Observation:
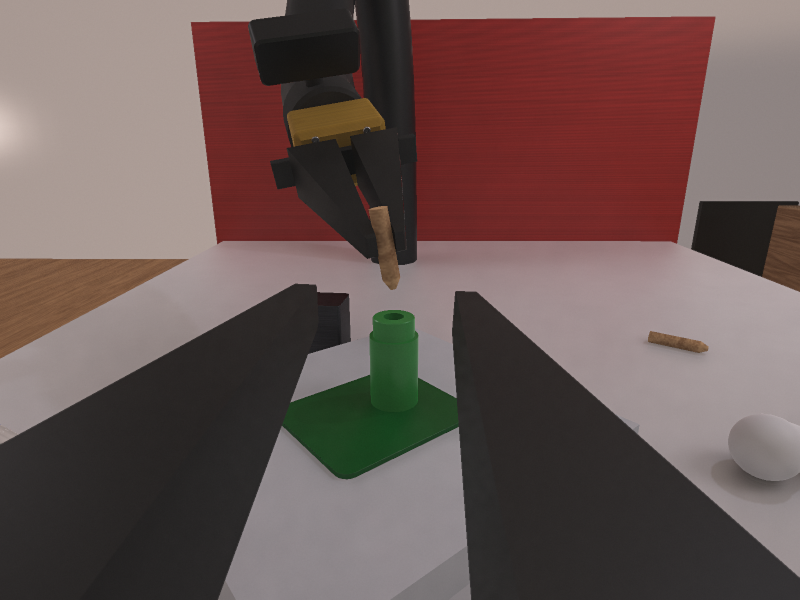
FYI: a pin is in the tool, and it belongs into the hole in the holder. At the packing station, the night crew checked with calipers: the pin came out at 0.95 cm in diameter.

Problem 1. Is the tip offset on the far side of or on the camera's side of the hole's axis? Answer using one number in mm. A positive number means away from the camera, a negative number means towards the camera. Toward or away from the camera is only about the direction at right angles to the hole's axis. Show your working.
Tip at (393, 288), hole at (393, 316)
Gap along the axis ≈ 15.3 mm
Pushed straight in, it lands at (393, 316)
Its miss has a component of 0.2 px away from the camera
Scale that way ≈ 0.64 px/mm
Offset = 0.2 / 0.64 = 0.3 mm
So: 0.3
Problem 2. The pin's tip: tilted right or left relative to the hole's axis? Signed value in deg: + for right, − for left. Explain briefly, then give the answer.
Tip at (393, 288)
30 mm back along its center line: (382, 232)
If it were straight, that would be at (392, 231)
The difference has a component of 10.2 px left
At about 1.99 px/mm, that's 10.2 / 1.99 = 5.1 mm
Its upper end leans asin(5.1 / 30) = 10° that way, so its tip points right
So: 10
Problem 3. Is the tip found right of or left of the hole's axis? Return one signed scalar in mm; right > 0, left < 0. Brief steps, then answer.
Tip at (393, 288), hole at (393, 316)
Gap along the axis ≈ 15.3 mm
Pushed straight in, it lands at (393, 316)
Its miss has a component of 0.1 px left
Scale that way ≈ 1.88 px/mm
Offset = 0.1 / 1.88 = 0.1 mm
So: -0.1
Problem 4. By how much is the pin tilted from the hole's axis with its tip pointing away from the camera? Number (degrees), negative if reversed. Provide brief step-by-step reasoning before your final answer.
If it were straight, the pin would be seen about 73° from end-on
It's seen about 72° from end-on
Its upper end leans 73 - 72 = 1° towards the camera, so its tip points away from the camera
So: 1
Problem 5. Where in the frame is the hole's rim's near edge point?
(393, 320)
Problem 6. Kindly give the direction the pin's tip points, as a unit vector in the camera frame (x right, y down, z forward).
[0.17, 0.93, 0.33]
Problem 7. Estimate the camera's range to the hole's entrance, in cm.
26.3 cm
